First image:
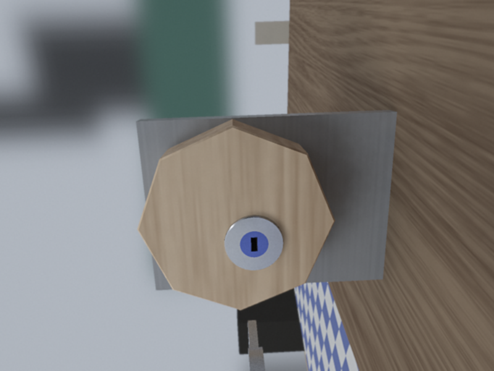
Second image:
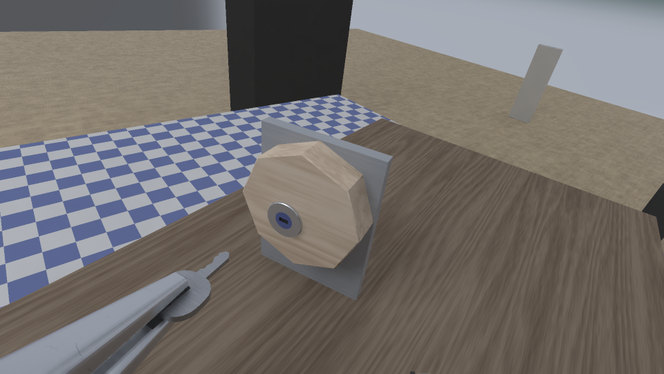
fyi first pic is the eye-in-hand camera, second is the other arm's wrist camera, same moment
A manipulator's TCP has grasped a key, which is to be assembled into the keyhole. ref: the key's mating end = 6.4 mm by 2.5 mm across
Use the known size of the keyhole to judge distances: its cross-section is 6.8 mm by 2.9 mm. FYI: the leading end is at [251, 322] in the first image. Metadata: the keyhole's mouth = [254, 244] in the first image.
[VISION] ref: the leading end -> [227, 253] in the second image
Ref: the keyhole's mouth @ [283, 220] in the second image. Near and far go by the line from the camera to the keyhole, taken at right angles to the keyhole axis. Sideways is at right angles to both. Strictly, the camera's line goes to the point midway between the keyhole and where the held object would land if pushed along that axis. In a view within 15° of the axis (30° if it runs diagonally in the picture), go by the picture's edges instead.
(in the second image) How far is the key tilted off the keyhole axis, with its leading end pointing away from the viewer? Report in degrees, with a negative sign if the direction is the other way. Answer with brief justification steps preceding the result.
Leading end at [227, 253]
20 mm back along its center line: [199, 278]
If it were straight, that would be at [199, 278]
The difference has a component of 0.0 px away from the viewer
At about 0.98 px/mm, that's 0.0 / 0.98 = 0.0 mm
Its tail end leans asin(0.0 / 20) = 0° that way
Answer: 0
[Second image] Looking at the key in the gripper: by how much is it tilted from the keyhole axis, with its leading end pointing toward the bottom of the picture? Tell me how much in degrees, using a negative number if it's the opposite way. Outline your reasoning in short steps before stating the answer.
Leading end at [227, 253]
20 mm back along its center line: [199, 278]
If it were straight, that would be at [199, 278]
The difference has a component of 0.0 px toward the bottom of the picture
At about 2.05 px/mm, that's 0.0 / 2.05 = 0.0 mm
Its tail end leans asin(0.0 / 20) = 0° that way
Answer: 0
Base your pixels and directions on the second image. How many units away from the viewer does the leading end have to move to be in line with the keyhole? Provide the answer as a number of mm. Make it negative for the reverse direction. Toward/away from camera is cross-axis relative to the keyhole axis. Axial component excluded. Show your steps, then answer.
The second image: leading end at [227, 253], keyhole at [283, 220]
The first image: leading end at [251, 322], keyhole at [254, 244]
Let g be the gap along the axis, d the offset away from the second image's camera, and s the offset downward in the second image
s ≈ -7.3 mm
In the second image it looks 33.4 mm out along the axis: 0.75 g + 0.66 d + 0.01 s = 33.4
In the first image it looks -4.0 mm across the axis (right is positive): 0.77 d + 0.64 s = -4.0
Solving: g = 43.9 mm, d = 0.9 mm
Answer: -0.9
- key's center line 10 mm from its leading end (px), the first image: [253, 344]
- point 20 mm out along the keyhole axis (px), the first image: [257, 267]
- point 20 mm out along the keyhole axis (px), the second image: [264, 238]
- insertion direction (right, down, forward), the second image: [0.45, -0.44, 0.77]
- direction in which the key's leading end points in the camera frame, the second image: [0.45, -0.44, 0.77]
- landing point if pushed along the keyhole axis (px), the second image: [275, 212]
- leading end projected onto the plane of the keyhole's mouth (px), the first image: [246, 258]
